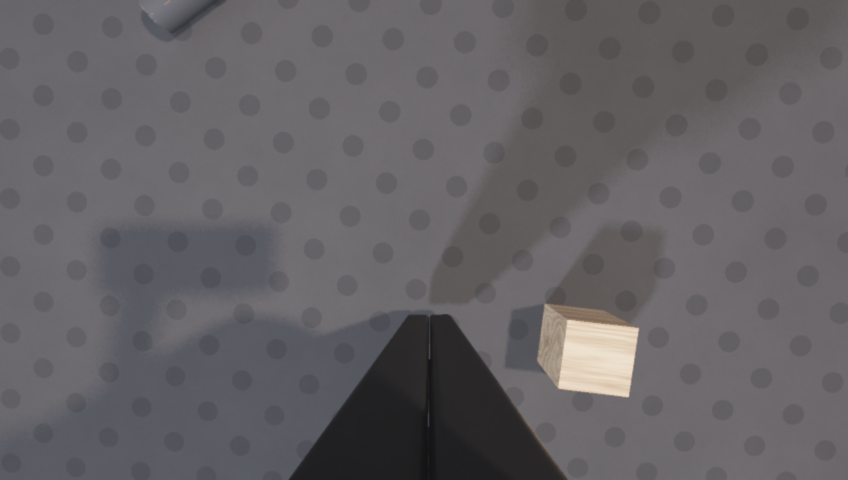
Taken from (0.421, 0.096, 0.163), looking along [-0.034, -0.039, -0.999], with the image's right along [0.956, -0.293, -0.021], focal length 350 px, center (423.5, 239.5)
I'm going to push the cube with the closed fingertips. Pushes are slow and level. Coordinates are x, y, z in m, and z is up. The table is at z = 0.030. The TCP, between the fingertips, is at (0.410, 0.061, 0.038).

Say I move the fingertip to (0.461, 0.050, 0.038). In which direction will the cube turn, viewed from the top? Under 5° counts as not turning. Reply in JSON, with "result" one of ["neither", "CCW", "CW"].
{"result": "CW"}
